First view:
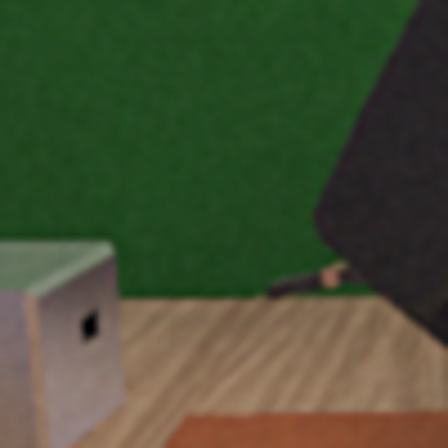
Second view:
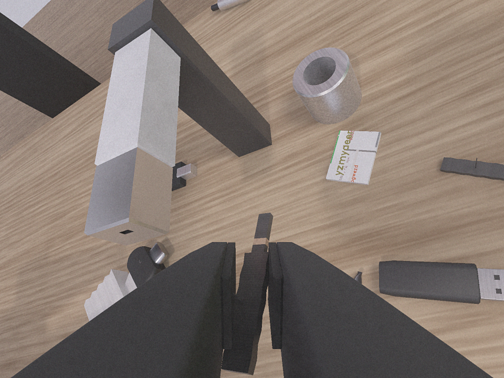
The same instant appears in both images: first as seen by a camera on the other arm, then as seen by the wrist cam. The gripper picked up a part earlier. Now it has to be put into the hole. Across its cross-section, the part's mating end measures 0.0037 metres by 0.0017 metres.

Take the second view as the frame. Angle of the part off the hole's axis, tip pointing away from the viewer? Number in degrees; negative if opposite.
6
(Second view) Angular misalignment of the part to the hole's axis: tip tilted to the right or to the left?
Right
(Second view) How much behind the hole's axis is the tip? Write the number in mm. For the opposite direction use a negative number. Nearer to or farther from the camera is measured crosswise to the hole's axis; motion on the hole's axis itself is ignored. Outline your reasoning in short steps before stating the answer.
The second view: tip at [266, 214], hole at [126, 232]
The first view: tip at [273, 290], hole at [90, 327]
Let g be the gap along the axis, d the offset away from the second view's camera, and s the offset to the right in the second view
s ≈ 41.2 mm
In the second view it looks -7.0 mm out along the axis: 0.95 g + 0.32 d - 0.06 s = -7.0
In the first view it looks -4.6 mm across the axis (down is positive): 0.9 d + 0.44 s = -4.6
Solving: g = 3.7 mm, d = -25.3 mm
Final answer: -25.3
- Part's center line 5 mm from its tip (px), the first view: [309, 282]
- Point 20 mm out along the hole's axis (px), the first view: [288, 329]
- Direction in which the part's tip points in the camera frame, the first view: [-0.86, 0.19, 0.47]
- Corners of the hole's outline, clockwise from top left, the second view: [119, 232], [128, 229], [133, 231], [124, 234]
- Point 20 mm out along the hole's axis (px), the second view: [118, 295]
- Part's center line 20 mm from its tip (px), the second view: [253, 285]
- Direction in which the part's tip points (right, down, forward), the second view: [0.18, -0.80, 0.57]
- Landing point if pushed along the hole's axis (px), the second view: [264, 202]
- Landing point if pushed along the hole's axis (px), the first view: [242, 290]
